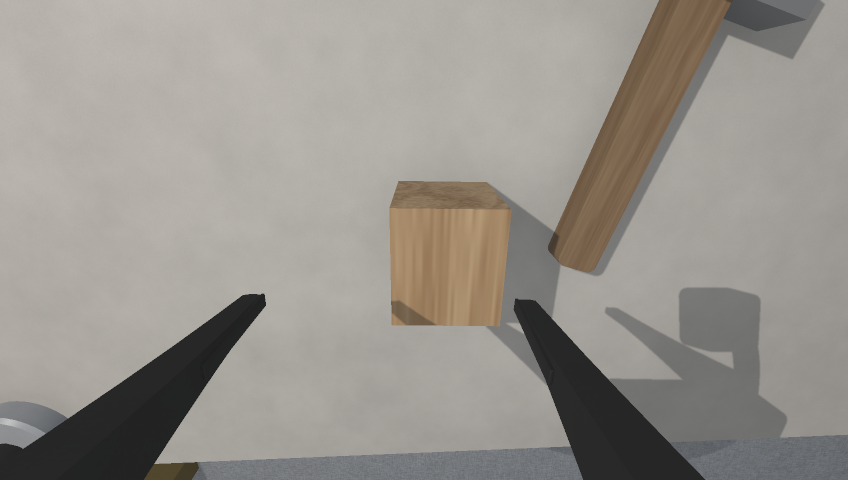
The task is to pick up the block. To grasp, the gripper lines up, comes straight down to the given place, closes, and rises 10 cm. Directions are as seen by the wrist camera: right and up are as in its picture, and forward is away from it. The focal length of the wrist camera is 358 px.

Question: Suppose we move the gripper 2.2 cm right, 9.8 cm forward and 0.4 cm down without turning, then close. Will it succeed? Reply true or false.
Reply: true

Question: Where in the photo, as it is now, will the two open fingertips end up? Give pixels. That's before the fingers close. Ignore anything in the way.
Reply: (369, 279) and (510, 282)

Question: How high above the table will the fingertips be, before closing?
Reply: 3.5 cm

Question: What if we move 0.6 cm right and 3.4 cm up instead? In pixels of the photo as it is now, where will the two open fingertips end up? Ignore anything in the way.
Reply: (281, 203) and (529, 208)

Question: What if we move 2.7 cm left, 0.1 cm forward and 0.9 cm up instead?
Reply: (192, 274) and (440, 279)

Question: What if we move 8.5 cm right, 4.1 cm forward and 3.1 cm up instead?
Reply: (485, 218) and (672, 222)

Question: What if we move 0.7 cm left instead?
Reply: (246, 299) and (495, 303)
